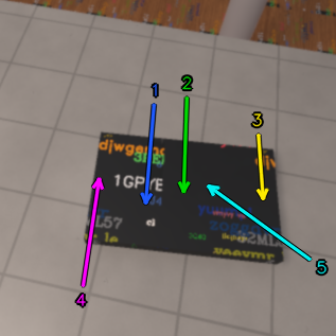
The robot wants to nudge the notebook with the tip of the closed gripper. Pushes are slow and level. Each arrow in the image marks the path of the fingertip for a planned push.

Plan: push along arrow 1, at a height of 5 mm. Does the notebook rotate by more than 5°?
Yes.
